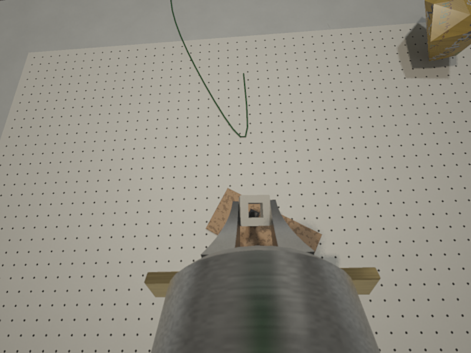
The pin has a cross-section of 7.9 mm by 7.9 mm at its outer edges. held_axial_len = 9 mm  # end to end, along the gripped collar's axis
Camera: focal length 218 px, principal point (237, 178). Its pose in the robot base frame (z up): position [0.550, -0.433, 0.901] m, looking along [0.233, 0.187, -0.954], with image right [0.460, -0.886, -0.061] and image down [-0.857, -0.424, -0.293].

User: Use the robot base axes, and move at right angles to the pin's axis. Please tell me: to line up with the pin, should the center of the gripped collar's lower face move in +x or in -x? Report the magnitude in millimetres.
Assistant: +x, 0.2 mm
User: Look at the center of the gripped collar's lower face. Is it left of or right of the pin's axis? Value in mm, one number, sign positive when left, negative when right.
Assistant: -0.1
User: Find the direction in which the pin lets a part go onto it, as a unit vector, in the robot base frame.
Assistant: [0.00, 0.00, -1.00]
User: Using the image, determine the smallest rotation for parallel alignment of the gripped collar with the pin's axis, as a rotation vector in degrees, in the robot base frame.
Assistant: [-10, 0, 0]
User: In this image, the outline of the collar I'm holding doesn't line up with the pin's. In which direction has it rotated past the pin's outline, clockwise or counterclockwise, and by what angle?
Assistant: Counterclockwise, 29.0°.
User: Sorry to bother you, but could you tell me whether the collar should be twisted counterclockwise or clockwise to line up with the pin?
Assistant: Clockwise
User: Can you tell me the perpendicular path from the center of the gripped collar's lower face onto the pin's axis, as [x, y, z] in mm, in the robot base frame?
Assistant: [0.2, 0.2, 0.0]
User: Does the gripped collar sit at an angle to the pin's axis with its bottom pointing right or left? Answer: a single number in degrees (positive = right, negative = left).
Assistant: -9.1
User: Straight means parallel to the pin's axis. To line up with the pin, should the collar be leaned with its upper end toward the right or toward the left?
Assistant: Its upper end should be leaned toward the left.
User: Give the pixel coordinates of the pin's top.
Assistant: (253, 214)
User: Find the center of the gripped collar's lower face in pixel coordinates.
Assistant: (253, 211)
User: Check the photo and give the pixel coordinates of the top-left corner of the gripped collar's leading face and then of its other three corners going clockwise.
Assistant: (238, 196), (266, 196), (268, 225), (239, 226)
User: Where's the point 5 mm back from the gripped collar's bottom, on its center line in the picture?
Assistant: (254, 210)
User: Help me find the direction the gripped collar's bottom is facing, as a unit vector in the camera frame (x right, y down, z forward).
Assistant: [-0.10, 0.22, 0.97]
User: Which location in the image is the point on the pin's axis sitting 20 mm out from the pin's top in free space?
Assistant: (253, 210)
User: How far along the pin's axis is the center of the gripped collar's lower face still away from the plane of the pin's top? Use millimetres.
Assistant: Unclear when looking along the axis: roughly 11 to 29 mm. A side view would settle it.
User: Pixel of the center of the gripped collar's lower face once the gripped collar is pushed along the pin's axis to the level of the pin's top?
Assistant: (253, 215)
